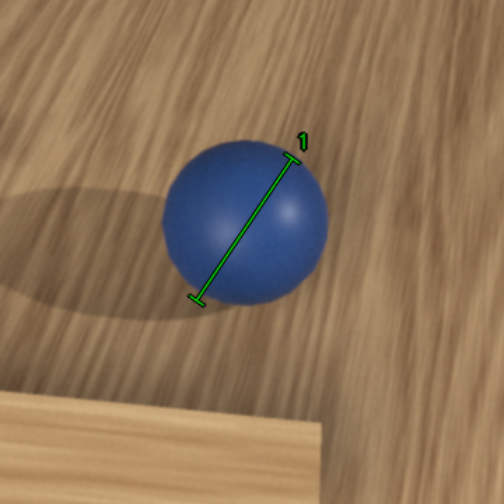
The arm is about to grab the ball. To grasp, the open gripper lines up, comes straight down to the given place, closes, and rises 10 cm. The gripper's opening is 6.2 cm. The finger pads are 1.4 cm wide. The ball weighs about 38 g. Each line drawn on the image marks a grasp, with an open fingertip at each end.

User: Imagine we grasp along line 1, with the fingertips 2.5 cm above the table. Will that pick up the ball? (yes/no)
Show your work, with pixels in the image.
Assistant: Open fingertips: (196, 300) and (292, 158)
Way in: clear.
The fingers overlap it by 2.4 cm from their tips.
Width at the pads: 4.9 cm
Once gripped, the pads press on it head-on.
Weight: about 38 g
Center of mass: (244, 222), 0.1 cm horizontally from the middle of where it's gripped
The pads can hold that.
Answer: yes
